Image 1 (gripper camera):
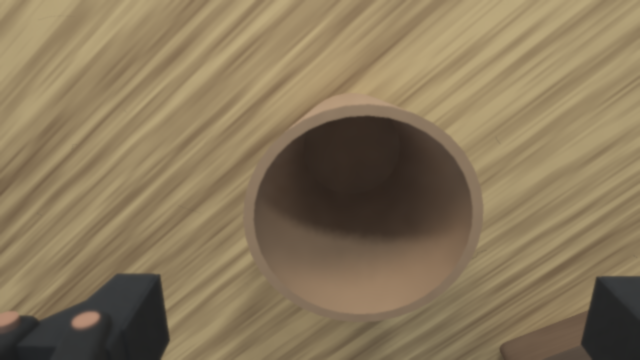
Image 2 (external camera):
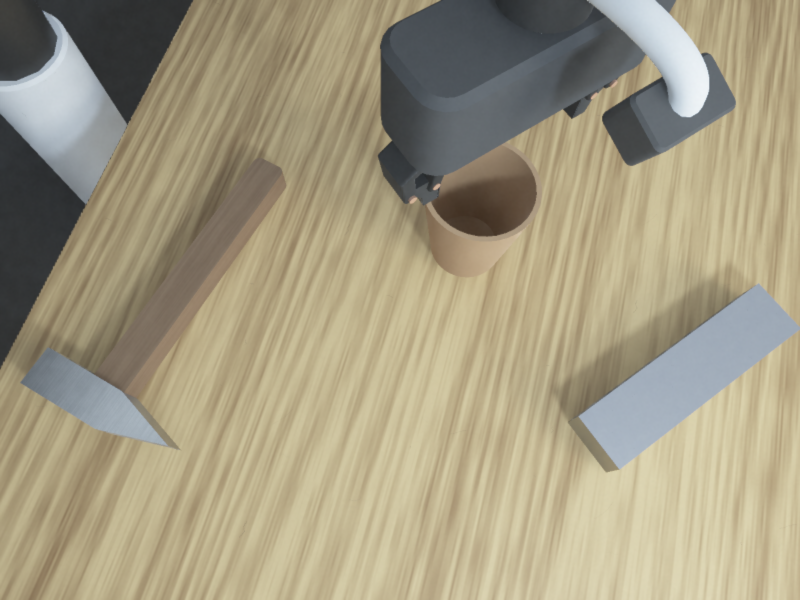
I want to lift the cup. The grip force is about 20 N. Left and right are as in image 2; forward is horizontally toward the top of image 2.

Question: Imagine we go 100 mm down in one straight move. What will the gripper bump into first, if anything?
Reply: The cup
